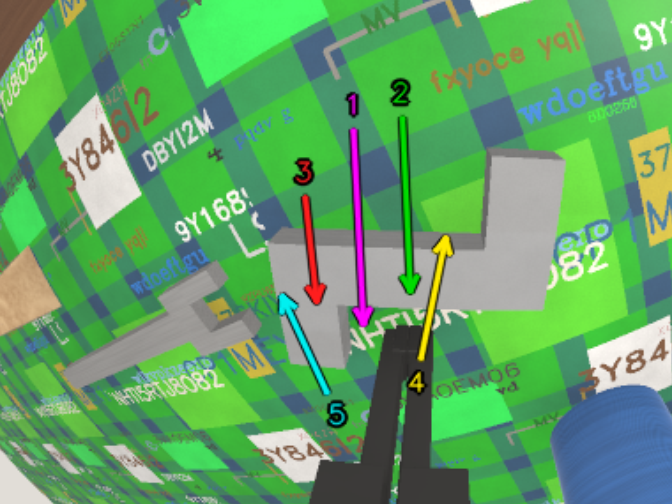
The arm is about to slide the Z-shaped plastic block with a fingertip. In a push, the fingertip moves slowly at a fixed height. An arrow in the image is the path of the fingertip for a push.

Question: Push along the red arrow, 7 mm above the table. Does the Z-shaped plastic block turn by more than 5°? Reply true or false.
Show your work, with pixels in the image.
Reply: The push goes from (305, 197) to (316, 301).
In the image, it goes mostly down.
The center of mass is at (408, 269).
The push's line passes left of the center of mass.
Pushing down, left of the center of mass, turns it counterclockwise.
Answer: true
